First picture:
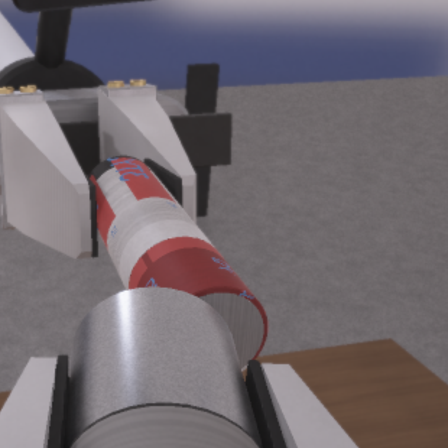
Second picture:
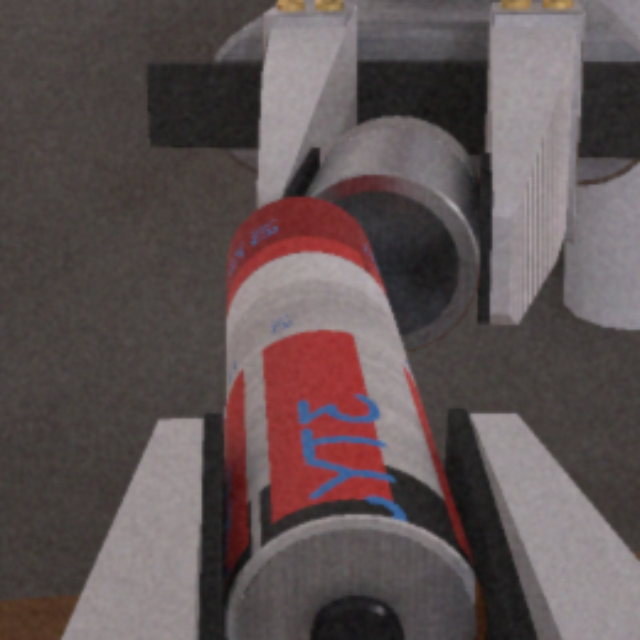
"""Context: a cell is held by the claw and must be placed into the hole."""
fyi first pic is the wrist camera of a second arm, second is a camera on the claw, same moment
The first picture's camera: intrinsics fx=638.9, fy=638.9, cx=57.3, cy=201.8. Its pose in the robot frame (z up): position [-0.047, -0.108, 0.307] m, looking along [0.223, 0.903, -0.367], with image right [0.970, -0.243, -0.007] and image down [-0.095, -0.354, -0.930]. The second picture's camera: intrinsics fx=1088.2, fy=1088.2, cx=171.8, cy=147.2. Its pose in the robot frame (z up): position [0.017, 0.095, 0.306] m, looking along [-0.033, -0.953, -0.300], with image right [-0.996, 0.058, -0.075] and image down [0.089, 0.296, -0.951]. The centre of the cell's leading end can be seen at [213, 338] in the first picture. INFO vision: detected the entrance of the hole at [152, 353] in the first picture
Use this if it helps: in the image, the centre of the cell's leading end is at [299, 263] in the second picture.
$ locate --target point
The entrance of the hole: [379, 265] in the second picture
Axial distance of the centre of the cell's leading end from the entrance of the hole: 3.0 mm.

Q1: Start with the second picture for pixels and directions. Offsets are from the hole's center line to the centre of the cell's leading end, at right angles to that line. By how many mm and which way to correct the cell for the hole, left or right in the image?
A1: 9 mm right
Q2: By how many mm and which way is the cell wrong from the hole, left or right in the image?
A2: 9 mm left
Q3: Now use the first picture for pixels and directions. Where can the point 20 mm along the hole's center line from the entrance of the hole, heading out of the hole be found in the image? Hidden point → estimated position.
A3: [145, 282]
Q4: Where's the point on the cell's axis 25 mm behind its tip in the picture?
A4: [166, 264]
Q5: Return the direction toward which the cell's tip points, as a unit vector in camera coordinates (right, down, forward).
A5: [0.14, 0.38, -0.92]
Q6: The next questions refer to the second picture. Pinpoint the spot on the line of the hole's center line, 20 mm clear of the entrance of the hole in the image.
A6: [363, 327]
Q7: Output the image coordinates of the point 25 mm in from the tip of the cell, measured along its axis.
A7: [313, 357]
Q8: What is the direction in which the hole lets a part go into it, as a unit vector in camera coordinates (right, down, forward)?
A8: [0.26, -0.24, 0.93]
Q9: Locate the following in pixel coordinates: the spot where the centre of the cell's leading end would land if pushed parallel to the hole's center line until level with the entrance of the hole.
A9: [302, 256]
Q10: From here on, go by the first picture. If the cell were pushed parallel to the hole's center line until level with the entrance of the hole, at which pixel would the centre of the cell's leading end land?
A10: [216, 350]
